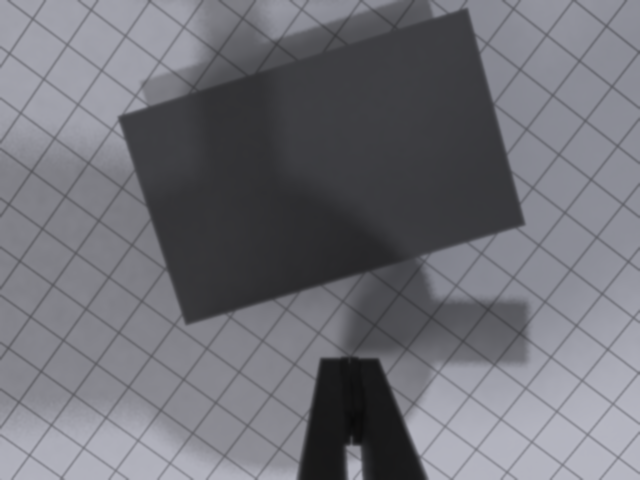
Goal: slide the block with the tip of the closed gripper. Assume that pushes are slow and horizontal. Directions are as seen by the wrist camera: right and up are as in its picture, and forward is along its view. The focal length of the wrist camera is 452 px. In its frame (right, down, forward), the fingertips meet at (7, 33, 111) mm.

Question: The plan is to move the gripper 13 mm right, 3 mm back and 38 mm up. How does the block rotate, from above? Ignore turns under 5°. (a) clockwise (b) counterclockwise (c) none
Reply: b

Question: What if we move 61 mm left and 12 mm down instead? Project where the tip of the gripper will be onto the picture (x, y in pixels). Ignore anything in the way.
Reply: (100, 422)
